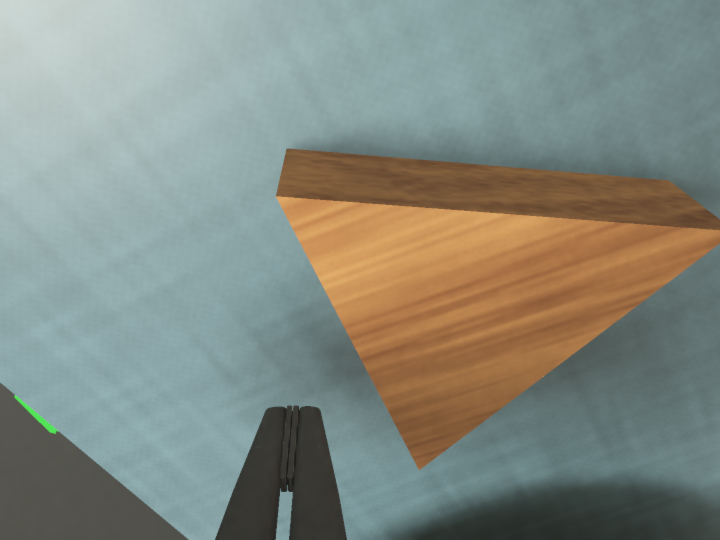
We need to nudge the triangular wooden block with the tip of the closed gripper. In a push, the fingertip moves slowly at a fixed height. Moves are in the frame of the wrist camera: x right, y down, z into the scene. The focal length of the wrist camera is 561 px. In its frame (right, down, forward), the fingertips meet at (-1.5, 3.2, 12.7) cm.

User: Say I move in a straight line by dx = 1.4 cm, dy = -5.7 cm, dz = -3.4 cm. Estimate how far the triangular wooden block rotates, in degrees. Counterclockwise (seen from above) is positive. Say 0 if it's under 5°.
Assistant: -25
